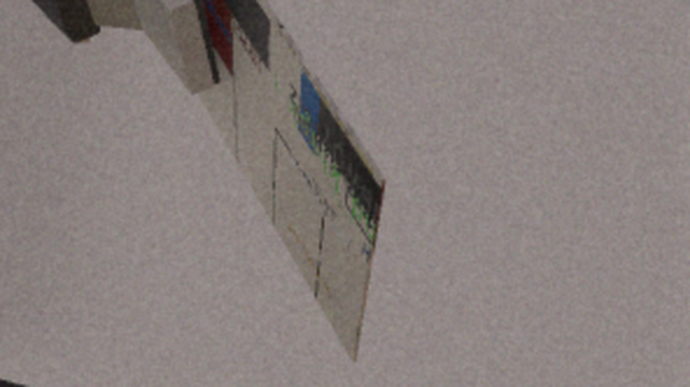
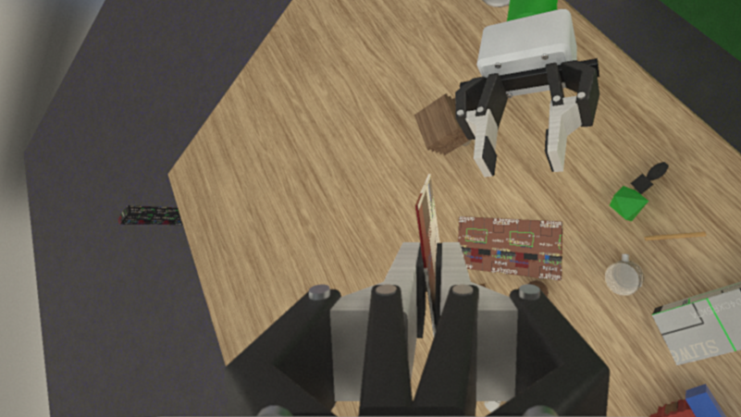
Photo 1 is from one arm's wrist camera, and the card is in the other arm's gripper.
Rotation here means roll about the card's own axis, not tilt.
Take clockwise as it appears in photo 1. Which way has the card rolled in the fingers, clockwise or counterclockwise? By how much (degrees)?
Clockwise, 8 deg

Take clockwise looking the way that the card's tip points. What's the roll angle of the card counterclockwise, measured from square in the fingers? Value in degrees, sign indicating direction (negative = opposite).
8
